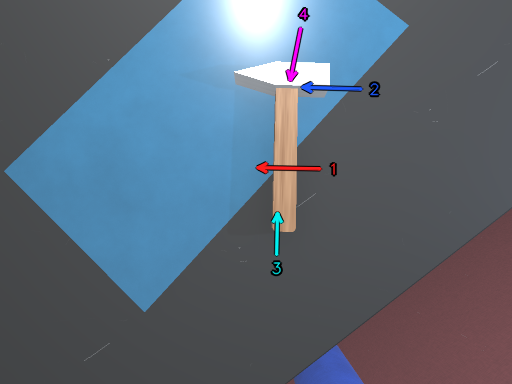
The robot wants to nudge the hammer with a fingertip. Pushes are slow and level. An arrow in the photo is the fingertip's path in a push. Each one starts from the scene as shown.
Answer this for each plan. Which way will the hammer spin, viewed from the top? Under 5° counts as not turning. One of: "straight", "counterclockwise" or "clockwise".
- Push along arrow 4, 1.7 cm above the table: straight
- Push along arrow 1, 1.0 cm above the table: clockwise
